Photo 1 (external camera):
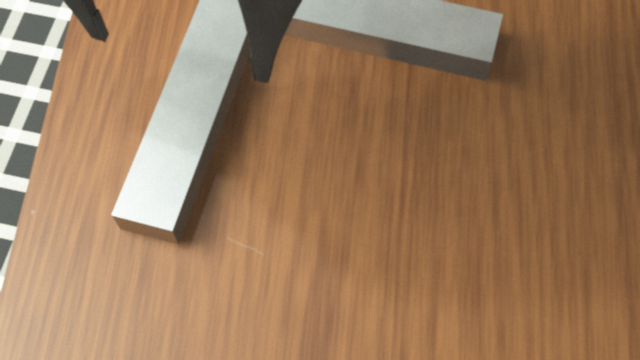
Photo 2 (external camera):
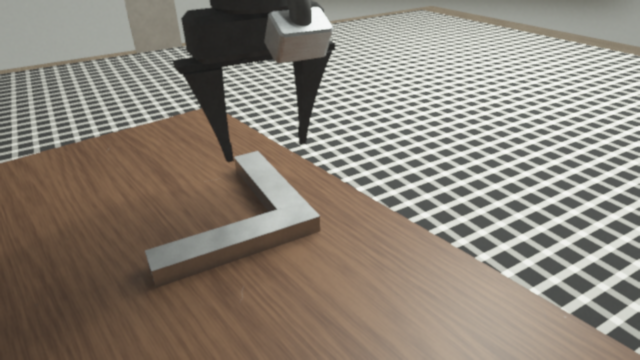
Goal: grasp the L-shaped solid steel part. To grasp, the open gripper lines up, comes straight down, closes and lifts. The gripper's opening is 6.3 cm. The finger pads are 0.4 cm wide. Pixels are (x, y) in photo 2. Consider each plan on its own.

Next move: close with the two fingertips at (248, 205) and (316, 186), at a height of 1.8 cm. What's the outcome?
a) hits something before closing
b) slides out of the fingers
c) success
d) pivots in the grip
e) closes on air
e

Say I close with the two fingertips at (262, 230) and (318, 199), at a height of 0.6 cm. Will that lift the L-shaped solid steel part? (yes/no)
no
